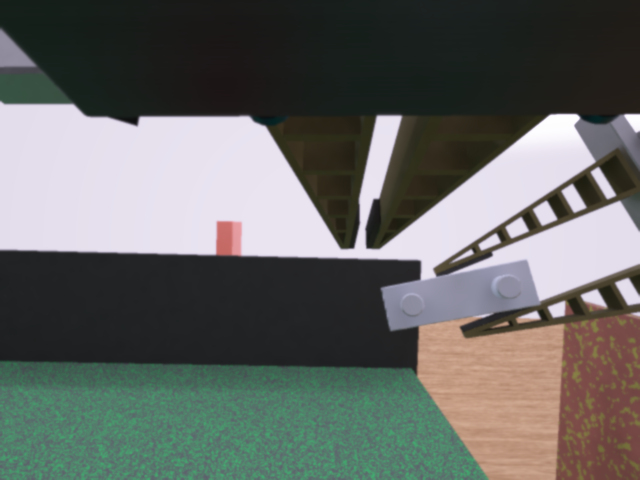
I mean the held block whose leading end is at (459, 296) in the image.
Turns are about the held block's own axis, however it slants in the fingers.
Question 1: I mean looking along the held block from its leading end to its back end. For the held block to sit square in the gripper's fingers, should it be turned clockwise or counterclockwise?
counterclockwise
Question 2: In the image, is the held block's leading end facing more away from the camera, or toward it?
toward
